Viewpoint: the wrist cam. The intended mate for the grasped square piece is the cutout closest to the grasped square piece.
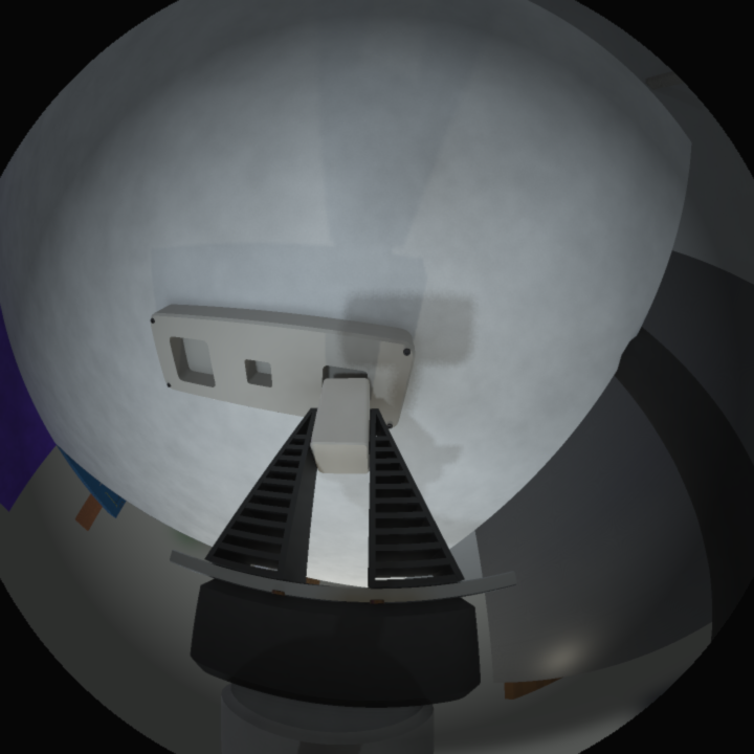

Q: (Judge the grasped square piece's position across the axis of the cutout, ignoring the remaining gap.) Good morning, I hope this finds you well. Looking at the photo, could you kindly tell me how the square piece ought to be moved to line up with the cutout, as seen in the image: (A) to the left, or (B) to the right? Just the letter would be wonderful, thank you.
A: A

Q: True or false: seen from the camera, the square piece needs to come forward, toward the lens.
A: True

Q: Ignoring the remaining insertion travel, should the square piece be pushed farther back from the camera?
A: No.

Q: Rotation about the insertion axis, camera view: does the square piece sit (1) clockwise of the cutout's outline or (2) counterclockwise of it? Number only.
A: 2

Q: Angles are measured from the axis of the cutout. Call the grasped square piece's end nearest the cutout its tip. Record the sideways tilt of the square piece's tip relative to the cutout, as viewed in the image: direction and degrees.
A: Left, 5°

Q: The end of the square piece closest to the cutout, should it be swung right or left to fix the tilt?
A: It should be swung right.

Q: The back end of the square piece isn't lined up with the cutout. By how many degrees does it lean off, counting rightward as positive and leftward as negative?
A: +5°

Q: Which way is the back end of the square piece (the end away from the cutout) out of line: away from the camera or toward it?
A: Away from the camera

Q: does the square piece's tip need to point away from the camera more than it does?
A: yes

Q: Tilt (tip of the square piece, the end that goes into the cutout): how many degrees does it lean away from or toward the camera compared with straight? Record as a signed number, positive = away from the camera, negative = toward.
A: -5°
